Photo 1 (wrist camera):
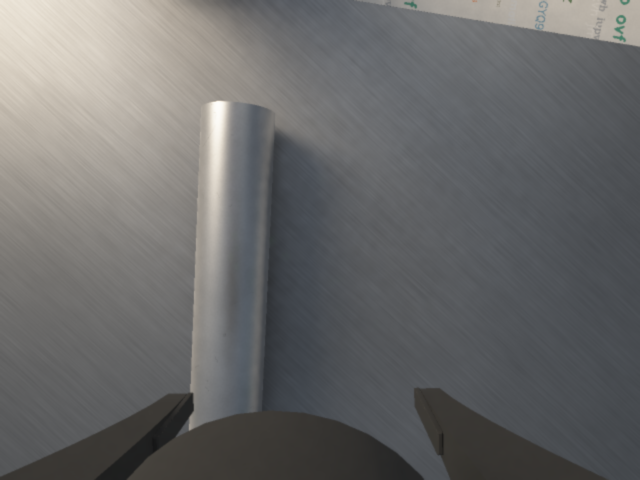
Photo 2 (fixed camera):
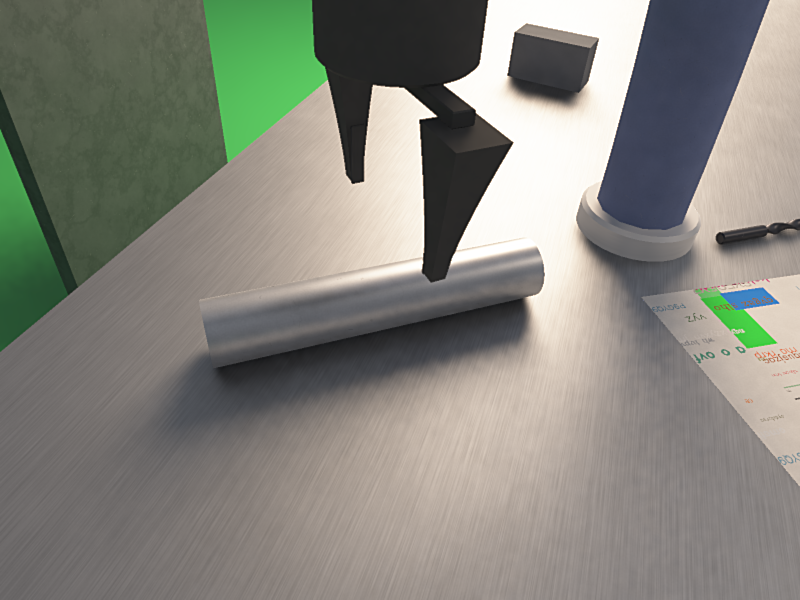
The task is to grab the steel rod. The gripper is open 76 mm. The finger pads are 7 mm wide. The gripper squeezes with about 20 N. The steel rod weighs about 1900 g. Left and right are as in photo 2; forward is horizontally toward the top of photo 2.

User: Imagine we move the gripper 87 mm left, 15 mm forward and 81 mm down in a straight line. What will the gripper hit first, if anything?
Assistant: Nothing
